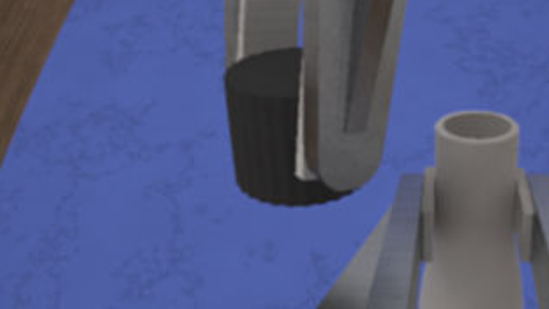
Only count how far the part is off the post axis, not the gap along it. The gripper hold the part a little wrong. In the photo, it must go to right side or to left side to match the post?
Right side
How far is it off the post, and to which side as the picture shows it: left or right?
28.7 mm to the left
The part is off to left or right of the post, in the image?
Left
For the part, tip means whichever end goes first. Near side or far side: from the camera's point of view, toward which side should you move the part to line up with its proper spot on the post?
Far side
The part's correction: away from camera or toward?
Away from the camera.
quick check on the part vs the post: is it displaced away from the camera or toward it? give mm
toward the camera, 19.2 mm
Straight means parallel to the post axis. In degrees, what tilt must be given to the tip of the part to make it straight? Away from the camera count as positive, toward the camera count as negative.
-3°
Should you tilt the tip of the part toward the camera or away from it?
toward
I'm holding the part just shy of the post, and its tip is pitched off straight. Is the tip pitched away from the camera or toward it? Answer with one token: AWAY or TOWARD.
AWAY
